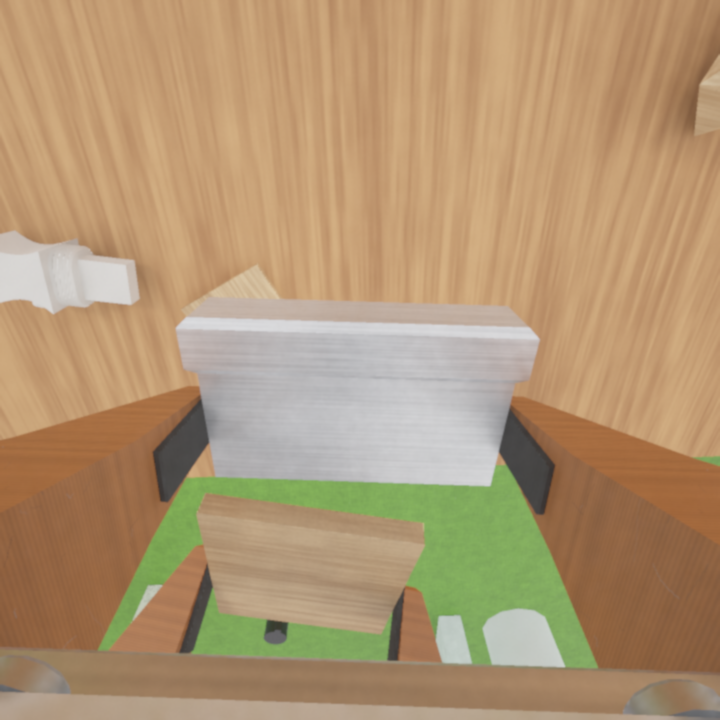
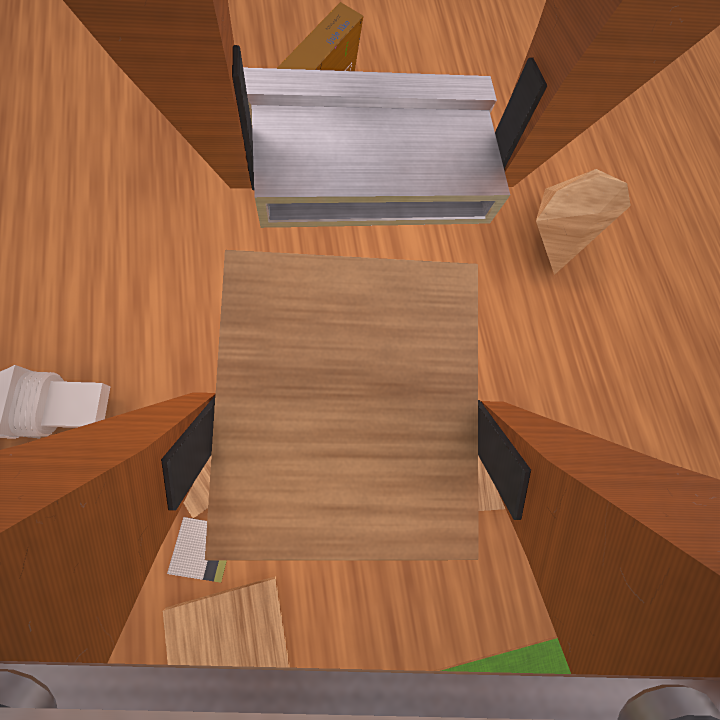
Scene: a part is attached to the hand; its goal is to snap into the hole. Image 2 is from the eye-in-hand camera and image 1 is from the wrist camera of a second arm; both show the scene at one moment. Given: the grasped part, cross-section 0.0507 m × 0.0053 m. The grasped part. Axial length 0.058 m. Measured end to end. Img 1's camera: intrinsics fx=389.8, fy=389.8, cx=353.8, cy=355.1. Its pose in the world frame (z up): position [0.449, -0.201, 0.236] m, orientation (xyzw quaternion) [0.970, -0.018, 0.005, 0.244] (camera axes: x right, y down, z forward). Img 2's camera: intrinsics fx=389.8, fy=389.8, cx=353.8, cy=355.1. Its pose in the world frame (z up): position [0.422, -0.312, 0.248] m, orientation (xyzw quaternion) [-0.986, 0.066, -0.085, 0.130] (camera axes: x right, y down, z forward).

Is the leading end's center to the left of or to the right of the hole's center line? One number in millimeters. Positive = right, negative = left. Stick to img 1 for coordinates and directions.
-9
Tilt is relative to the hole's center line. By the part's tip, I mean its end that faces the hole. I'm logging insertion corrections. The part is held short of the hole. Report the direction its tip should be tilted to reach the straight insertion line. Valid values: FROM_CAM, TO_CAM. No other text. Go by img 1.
FROM_CAM
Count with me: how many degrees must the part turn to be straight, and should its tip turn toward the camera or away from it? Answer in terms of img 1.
12 degrees, away from the camera.
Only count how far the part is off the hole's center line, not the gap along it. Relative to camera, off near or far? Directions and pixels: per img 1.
Near
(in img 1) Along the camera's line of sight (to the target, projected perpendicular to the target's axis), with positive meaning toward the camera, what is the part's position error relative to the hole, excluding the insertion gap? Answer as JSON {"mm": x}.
{"mm": 2}
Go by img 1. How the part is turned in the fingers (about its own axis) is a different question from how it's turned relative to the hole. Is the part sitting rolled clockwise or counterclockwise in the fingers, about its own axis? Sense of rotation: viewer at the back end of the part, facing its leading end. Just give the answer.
Clockwise
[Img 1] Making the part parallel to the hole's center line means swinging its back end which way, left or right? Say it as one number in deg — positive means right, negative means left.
5
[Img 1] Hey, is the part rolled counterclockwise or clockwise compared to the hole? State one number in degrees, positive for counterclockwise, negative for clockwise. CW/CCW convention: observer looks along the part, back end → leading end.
2
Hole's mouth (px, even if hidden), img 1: x=353, y=463
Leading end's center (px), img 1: x=313, y=518
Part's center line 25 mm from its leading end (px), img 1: x=307, y=567
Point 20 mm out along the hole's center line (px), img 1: x=351, y=528
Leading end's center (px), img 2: x=353, y=261
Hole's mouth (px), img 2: x=383, y=211
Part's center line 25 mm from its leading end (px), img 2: x=349, y=382
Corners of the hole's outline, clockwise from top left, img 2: x=267, y=204, x=495, y=202, x=485, y=217, x=269, y=221
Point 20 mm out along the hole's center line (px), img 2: x=395, y=292
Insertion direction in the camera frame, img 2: [-0.10, -0.96, 0.28]
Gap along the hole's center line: 14 mm
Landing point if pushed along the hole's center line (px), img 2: x=347, y=204
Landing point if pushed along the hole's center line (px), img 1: x=311, y=471
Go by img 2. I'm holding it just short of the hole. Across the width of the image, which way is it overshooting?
To the left.
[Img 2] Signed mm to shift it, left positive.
-8 mm
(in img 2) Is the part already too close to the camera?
Yes
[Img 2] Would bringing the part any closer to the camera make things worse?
Yes
